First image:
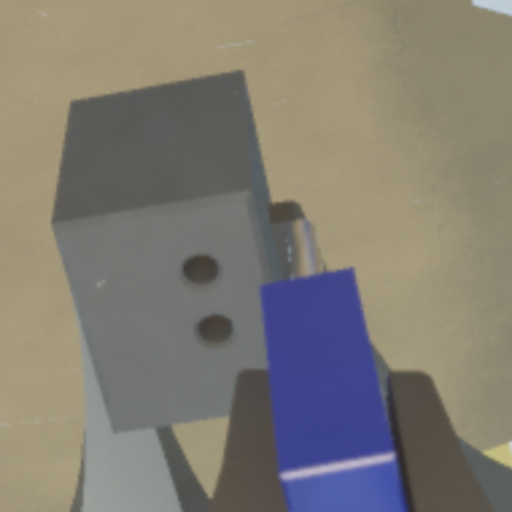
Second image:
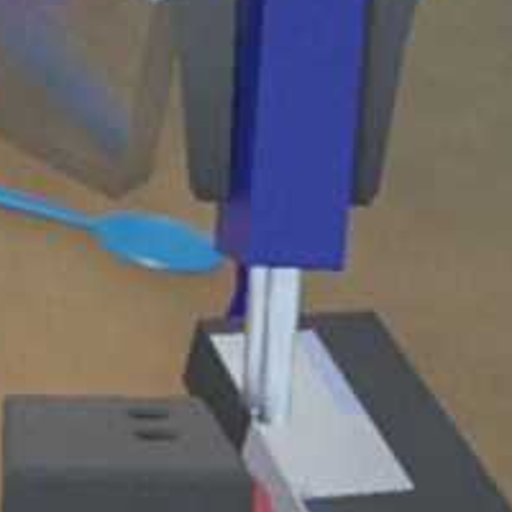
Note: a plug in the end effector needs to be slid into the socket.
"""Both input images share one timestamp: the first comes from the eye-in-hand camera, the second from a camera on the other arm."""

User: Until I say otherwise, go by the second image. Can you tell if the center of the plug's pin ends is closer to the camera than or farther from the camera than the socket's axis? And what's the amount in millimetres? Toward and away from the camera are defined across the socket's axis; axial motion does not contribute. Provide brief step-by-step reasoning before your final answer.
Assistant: The second image: tip at [263, 414], socket at [152, 423]
The first image: tip at [308, 264], socket at [208, 302]
Let g be the gap along the axis, d the offset away from the second image's camera, and s the offset to the right in the second image
s ≈ 10.8 mm
In the second image it looks 1.4 mm out along the axis: 0.97 g + 0.24 d - 0.01 s = 1.4
In the first image it looks -3.8 mm out along the axis: 0.59 g - 0.81 d - 0.02 s = -3.8
Solving: g = 0.4 mm, d = 4.7 mm
=> 4.7 mm farther

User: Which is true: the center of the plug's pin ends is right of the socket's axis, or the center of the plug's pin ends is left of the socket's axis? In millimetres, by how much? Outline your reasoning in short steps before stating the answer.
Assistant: Tip at [263, 414], socket at [152, 423]
Gap along the axis ≈ 0.4 mm
Pushed straight in, it lands at [263, 418]
Its miss has a component of 111.0 px right
Scale that way ≈ 10.32 px/mm
Offset = 111.0 / 10.32 = 10.8 mm
=> 10.8 mm right

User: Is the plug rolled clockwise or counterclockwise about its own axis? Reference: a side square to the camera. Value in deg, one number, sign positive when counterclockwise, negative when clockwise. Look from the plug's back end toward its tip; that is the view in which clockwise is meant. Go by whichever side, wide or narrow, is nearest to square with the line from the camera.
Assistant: 13

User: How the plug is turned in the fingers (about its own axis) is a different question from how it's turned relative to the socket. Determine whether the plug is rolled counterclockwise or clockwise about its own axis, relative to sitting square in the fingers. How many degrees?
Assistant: 13° counterclockwise

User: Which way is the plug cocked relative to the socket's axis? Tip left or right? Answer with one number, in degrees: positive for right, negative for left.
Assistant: -1

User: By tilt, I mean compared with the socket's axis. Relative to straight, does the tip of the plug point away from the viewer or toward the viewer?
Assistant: toward

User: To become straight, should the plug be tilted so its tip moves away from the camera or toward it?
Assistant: It should be tilted so its tip moves away from the camera.

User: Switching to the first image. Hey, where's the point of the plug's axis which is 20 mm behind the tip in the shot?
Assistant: [327, 377]

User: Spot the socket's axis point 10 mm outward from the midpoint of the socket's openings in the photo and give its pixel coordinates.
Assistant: [209, 360]

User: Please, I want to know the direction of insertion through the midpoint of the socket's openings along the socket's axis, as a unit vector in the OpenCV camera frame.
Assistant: [0.03, -0.48, 0.88]

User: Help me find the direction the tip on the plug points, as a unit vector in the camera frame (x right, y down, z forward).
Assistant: [0.01, -0.43, 0.90]

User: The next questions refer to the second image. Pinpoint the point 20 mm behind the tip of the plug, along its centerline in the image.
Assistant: [278, 212]

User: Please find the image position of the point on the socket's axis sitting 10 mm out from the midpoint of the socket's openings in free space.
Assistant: [156, 322]

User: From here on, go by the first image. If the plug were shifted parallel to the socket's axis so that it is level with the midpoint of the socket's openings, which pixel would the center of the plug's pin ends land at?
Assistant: [308, 262]

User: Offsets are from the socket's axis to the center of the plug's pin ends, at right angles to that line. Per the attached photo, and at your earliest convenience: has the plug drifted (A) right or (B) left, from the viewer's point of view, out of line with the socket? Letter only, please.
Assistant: A
